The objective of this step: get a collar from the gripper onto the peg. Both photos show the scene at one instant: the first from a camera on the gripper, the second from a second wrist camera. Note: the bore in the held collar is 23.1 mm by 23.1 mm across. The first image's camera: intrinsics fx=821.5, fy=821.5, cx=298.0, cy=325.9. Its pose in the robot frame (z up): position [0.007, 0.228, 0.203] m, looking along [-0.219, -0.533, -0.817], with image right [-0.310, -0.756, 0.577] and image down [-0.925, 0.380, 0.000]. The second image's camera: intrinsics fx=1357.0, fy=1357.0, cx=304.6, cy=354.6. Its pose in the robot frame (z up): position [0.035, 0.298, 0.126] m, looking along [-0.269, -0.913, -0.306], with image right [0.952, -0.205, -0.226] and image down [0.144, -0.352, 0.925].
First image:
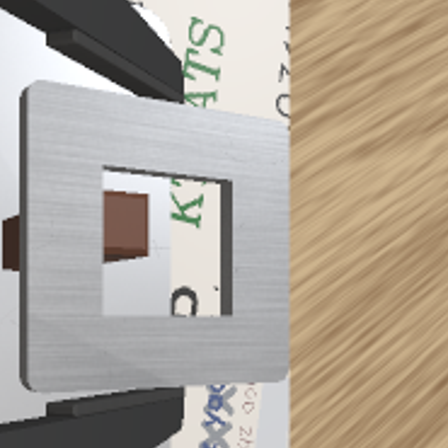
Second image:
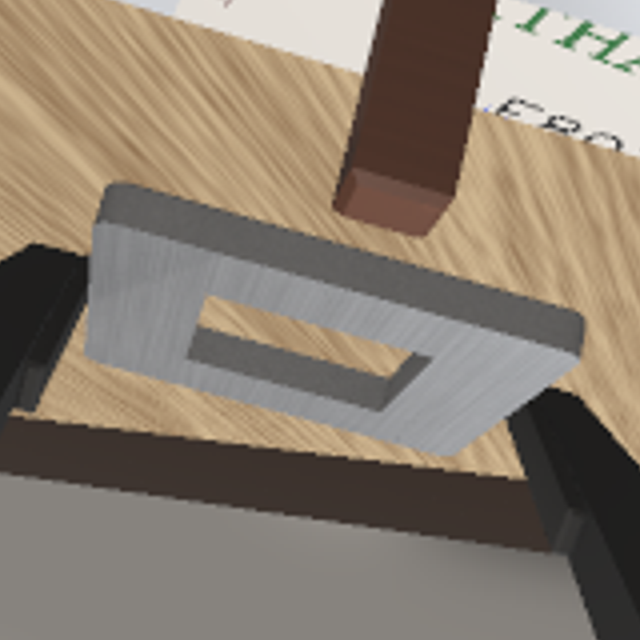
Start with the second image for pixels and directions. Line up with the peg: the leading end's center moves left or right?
Right
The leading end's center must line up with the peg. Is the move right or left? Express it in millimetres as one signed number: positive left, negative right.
-5.5
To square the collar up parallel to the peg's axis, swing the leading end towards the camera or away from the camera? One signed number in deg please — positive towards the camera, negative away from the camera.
0
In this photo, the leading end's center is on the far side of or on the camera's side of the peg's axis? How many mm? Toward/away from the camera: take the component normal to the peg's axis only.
0.2 mm to the camera's side
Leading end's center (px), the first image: (159, 246)
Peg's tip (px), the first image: (122, 222)
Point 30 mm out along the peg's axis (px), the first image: (202, 201)
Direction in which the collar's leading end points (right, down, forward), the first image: [-0.58, 0.00, 0.82]
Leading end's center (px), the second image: (310, 321)
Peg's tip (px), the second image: (389, 212)
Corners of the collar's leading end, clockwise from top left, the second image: (106, 174), (595, 314), (455, 426), (93, 326)
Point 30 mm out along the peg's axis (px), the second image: (328, 473)
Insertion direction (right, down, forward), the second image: [0.23, -0.93, 0.31]
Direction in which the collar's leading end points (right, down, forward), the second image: [0.22, -0.92, 0.31]
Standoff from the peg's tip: 14.4 mm
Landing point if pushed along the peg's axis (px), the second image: (340, 200)
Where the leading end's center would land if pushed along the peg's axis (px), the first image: (124, 253)
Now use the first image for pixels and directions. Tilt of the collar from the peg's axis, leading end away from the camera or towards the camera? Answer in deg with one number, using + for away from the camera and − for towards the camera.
0
